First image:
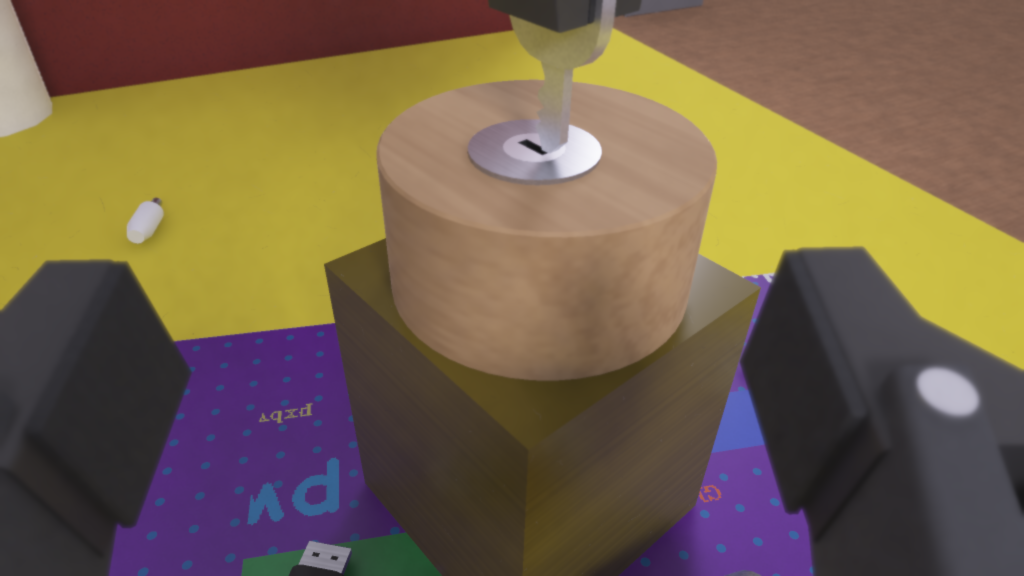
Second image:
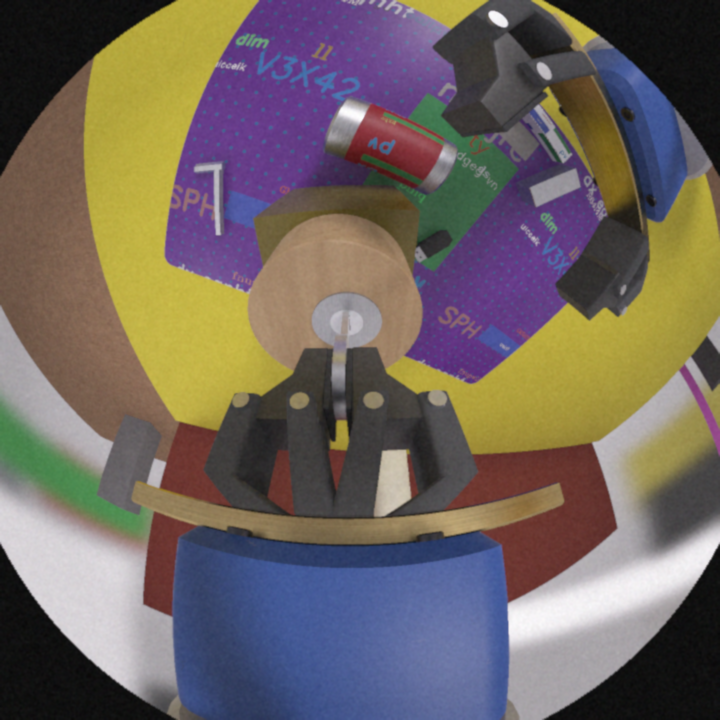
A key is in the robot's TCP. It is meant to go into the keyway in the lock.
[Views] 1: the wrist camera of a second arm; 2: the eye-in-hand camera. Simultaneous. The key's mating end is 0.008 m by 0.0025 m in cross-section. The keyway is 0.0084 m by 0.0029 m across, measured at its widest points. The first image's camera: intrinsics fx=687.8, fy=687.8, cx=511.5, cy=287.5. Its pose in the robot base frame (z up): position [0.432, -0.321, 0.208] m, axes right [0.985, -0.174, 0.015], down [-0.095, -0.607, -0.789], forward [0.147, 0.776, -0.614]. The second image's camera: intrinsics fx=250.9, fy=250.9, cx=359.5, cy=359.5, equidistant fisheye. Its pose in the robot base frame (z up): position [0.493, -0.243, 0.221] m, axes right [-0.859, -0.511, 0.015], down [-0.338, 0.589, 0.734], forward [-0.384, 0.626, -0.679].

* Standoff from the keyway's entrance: 1 mm
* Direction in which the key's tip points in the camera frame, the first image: [-0.02, 0.80, 0.59]

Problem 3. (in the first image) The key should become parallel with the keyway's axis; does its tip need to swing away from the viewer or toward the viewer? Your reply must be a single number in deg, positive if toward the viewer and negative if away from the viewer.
-1
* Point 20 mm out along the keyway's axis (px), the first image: (537, 58)
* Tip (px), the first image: (550, 150)
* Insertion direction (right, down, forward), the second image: [-0.01, -0.73, 0.68]
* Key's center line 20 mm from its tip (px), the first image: (555, 58)

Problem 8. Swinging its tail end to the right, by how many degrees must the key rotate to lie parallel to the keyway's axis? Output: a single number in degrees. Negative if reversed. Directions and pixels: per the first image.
0
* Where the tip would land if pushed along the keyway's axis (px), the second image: (346, 313)
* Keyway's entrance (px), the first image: (534, 147)
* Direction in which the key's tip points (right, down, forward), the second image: [0.00, -0.74, 0.67]
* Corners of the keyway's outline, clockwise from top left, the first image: (517, 142), (526, 139), (551, 152), (542, 155)
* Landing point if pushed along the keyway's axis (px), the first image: (549, 155)
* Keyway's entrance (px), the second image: (346, 323)
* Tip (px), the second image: (346, 315)

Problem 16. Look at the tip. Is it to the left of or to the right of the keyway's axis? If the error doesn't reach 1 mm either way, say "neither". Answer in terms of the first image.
Right
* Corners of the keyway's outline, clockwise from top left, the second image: (342, 315), (349, 315), (350, 330), (343, 330)
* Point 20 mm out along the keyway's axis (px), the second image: (345, 357)

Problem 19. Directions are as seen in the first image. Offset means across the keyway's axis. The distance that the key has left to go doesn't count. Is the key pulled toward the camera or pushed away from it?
pulled

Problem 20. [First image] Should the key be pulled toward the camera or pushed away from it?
pushed
